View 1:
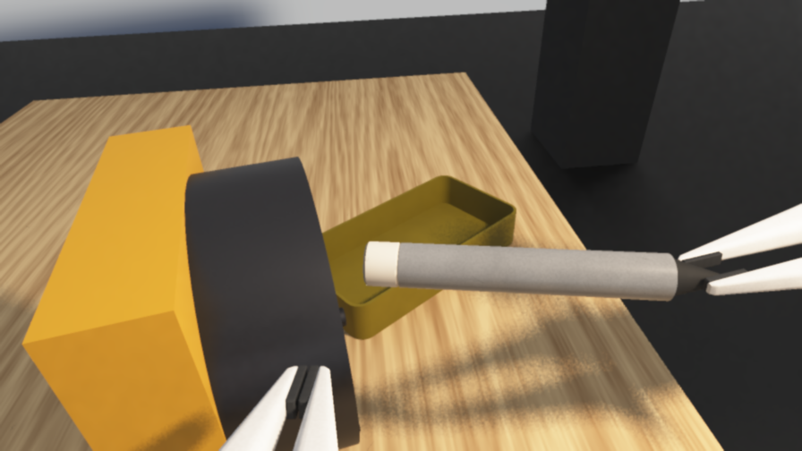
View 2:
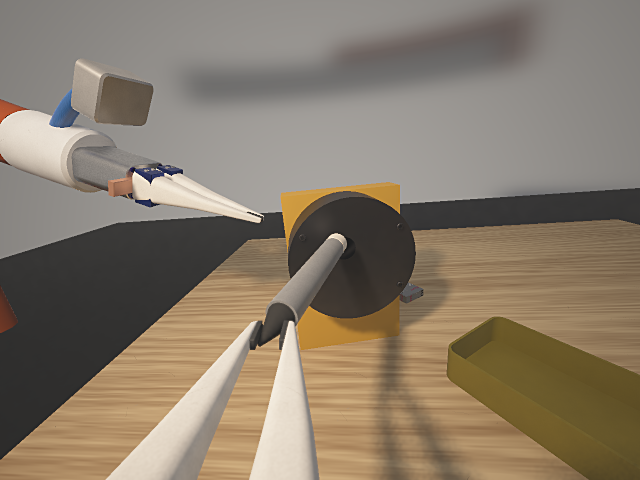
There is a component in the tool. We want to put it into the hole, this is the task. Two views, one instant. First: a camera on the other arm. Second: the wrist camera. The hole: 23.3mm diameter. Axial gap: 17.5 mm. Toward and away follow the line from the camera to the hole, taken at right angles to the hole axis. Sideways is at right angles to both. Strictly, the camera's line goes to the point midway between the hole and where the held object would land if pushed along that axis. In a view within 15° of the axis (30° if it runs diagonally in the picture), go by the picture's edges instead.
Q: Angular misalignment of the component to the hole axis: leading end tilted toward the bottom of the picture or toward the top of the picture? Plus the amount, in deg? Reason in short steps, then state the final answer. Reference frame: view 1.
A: Leading end at (366, 263)
50 mm back along its center line: (490, 269)
If it were straight, that would be at (478, 238)
The difference has a component of 31.2 px toward the bottom of the picture
At about 2.41 px/mm, that's 31.2 / 2.41 = 12.9 mm
Its tail end leans asin(12.9 / 50) = 15° that way, so its leading end points toward the top of the picture
=> 15° up

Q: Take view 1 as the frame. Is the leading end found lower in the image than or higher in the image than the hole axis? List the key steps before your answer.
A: Leading end at (366, 263), hole at (324, 282)
Gap along the axis ≈ 17.5 mm
Pushed straight in, it lands at (324, 272)
Its miss has a component of 9.2 px toward the top of the picture
Scale that way ≈ 2.4 px/mm
Offset = 9.2 / 2.4 = 3.8 mm
=> higher

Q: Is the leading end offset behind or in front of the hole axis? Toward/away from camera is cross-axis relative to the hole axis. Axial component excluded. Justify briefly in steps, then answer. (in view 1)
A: View 1: leading end at (366, 263), hole at (324, 282)
View 2: leading end at (337, 242), hole at (344, 248)
Let g be the gap along the axis, d the offset away from view 1's camera, and s the offset downward in view 1
s ≈ -3.8 mm
In view 1 it looks 18.4 mm out along the axis: 1.0 g - 0.06 d = 18.4
In view 2 it looks -7.5 mm out along the axis: 0.37 g + 0.84 d + 0.39 s = -7.5
Solving: g = 17.5 mm, d = -14.9 mm
=> in front

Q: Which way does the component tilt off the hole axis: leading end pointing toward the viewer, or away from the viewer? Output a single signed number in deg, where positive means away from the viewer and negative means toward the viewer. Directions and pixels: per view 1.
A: 19
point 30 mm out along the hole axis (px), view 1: (390, 267)
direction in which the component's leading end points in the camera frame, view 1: [-0.99, -0.04, 0.11]
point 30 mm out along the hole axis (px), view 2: (350, 259)
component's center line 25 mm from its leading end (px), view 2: (329, 252)
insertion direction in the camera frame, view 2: [-0.11, -0.30, 0.95]
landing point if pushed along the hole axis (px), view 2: (334, 237)
